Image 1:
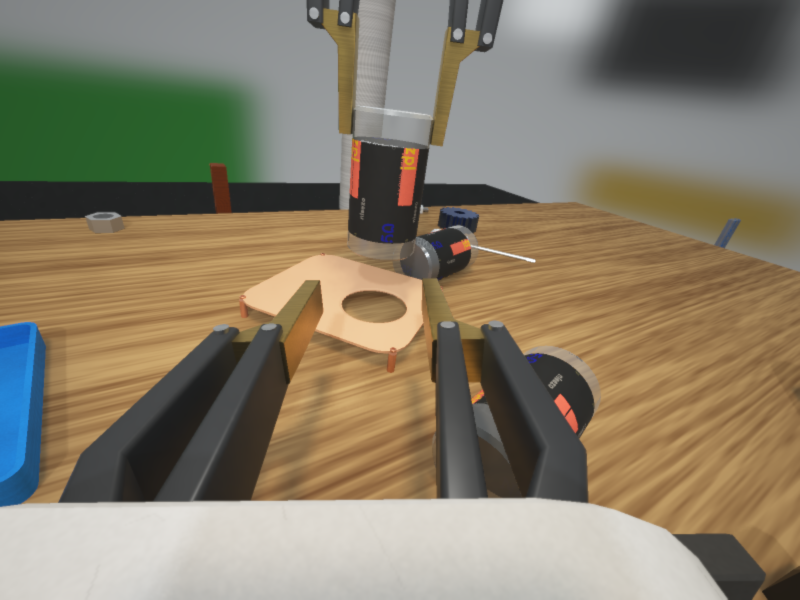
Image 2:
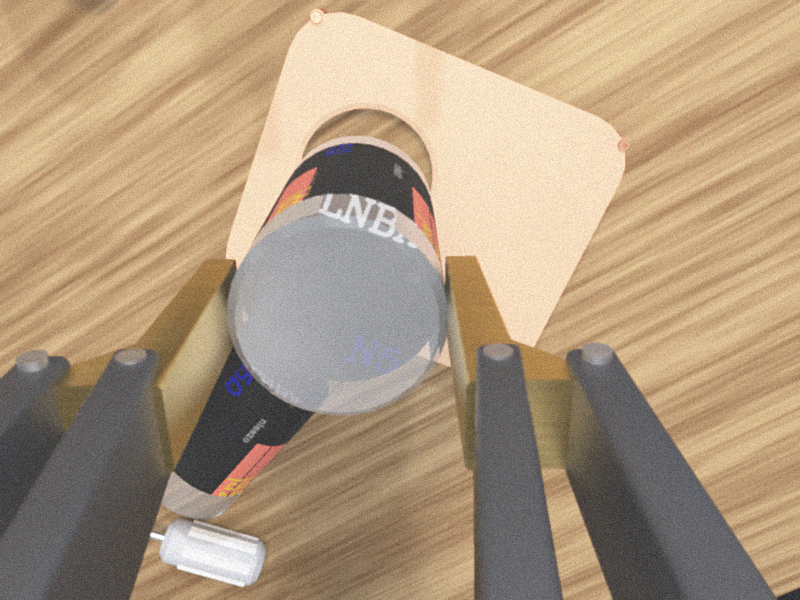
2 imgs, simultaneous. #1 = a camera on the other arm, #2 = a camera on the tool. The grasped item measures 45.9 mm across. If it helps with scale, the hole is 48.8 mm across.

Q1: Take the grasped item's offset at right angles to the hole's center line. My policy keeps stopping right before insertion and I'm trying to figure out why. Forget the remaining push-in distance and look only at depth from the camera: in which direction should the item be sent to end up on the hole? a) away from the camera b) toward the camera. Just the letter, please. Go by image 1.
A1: a
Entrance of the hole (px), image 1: [374, 304]
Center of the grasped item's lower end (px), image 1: [380, 249]
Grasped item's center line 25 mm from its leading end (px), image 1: [384, 213]
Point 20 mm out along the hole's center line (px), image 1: [377, 280]
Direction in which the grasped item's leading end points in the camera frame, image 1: [-0.12, 0.87, 0.48]
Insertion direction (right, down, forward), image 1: [-0.12, 0.87, 0.48]
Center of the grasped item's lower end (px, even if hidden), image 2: [358, 208]
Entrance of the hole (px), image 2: [366, 176]
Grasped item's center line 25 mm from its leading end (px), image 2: [353, 233]
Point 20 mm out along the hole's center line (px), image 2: [363, 190]
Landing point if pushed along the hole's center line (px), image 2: [364, 174]
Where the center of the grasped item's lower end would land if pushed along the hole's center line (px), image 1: [375, 304]

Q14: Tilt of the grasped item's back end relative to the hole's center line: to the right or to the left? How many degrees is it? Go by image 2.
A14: 0.0°
